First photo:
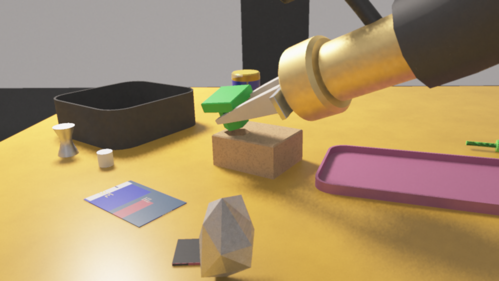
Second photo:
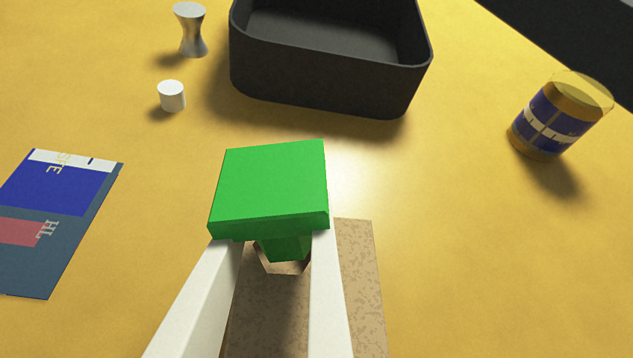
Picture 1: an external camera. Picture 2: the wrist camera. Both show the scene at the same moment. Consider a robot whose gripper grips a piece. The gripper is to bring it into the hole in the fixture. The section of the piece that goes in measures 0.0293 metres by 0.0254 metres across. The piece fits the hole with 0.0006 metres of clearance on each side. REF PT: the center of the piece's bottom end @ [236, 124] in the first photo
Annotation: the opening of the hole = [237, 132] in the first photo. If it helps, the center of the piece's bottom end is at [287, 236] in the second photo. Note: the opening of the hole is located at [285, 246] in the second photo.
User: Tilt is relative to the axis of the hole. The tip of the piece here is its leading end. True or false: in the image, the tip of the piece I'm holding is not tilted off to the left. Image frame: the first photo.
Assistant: True

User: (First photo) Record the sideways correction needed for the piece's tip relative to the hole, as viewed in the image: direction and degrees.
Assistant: Left, 17°

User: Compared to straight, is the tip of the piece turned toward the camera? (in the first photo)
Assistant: No

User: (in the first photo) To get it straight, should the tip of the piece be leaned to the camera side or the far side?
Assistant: Lean it 9° to the camera side.

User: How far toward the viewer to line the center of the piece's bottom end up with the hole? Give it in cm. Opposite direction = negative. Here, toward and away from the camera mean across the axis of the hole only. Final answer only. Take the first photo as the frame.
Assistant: 0.03
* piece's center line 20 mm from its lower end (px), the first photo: [230, 108]
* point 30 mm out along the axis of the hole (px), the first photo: [236, 106]
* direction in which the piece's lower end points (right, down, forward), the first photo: [0.30, 0.84, 0.45]
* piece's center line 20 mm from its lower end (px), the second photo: [279, 207]
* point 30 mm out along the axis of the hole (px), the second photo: [293, 213]
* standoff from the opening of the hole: 0.91 cm
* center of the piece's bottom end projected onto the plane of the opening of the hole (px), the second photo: [285, 246]
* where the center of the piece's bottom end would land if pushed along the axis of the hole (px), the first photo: [236, 131]
